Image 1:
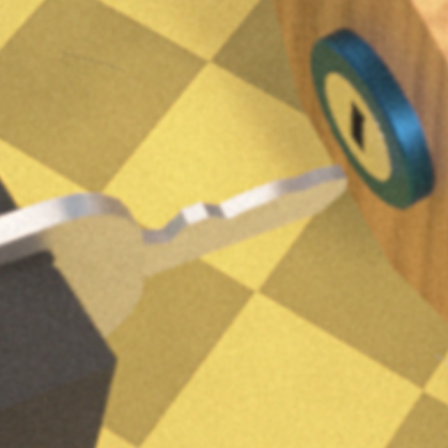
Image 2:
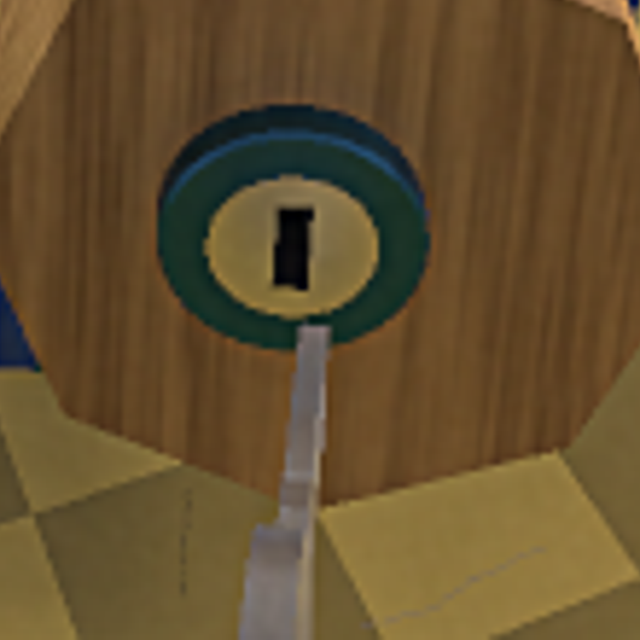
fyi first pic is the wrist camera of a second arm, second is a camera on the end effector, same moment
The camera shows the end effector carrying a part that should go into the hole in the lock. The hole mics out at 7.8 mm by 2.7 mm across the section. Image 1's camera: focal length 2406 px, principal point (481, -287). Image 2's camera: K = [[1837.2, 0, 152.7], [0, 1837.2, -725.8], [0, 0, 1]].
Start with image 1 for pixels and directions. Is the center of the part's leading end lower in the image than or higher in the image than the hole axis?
lower

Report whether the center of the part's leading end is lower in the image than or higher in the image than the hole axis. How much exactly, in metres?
lower, 0.004 m

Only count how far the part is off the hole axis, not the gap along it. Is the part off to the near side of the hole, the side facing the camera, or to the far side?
far

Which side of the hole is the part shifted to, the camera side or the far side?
The far side, 4 mm.

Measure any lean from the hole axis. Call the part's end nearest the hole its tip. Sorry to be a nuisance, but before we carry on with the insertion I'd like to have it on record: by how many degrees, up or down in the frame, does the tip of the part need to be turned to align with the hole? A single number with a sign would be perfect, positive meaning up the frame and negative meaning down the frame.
+8.7°

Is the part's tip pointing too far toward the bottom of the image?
Yes

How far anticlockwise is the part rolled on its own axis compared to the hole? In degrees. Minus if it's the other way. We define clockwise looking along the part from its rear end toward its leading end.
3.7
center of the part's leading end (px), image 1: (342, 176)
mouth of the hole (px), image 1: (357, 126)
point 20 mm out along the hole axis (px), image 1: (199, 214)
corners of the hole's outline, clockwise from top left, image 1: (351, 98), (365, 116), (364, 154), (350, 136)
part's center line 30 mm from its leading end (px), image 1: (86, 271)
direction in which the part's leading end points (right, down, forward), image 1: [0.88, -0.25, 0.41]
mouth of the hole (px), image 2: (292, 247)
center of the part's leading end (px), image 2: (314, 337)
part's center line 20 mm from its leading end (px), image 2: (292, 567)
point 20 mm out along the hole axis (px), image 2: (303, 487)
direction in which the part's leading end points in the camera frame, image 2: [0.16, -0.19, 0.97]
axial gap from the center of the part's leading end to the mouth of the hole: 0.003 m
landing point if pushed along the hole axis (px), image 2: (312, 303)
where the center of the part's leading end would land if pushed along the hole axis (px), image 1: (366, 163)
